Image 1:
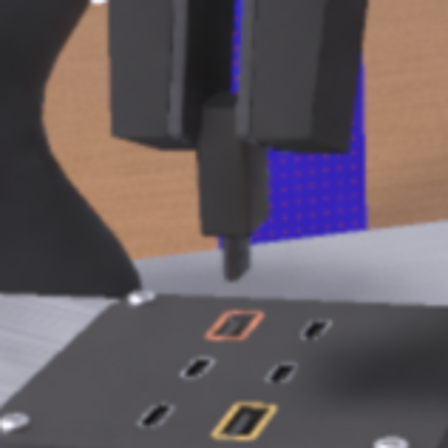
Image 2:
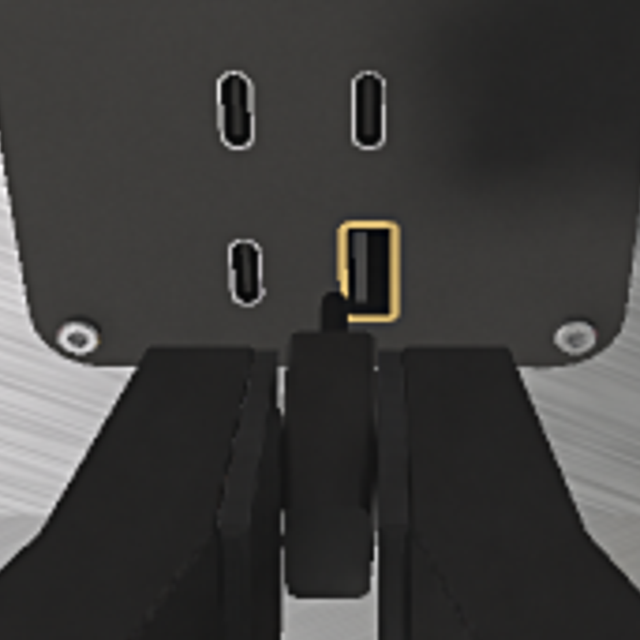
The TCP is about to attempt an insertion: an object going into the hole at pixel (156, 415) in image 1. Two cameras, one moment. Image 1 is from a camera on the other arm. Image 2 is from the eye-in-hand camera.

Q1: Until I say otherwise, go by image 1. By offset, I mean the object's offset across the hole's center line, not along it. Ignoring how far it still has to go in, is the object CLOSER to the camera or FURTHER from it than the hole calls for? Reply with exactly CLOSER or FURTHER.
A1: FURTHER

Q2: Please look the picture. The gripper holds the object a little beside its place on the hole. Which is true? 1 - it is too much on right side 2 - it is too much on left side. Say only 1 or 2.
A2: 1

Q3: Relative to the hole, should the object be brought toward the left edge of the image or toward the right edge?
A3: It should be brought toward the left edge.

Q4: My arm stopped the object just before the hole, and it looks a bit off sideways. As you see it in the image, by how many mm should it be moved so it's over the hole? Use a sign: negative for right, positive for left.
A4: +13 mm
